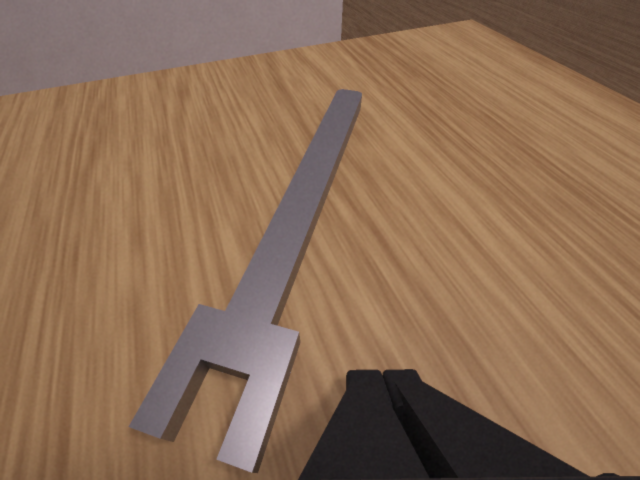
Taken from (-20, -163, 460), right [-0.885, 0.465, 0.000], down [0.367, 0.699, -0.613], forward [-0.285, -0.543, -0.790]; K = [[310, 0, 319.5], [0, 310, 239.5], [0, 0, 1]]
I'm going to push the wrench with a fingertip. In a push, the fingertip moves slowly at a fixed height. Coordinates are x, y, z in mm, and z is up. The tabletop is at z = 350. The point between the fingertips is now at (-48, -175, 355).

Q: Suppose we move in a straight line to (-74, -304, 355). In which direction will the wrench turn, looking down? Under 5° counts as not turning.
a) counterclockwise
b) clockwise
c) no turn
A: a

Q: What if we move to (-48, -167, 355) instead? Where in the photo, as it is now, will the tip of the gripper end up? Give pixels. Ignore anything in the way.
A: (397, 411)
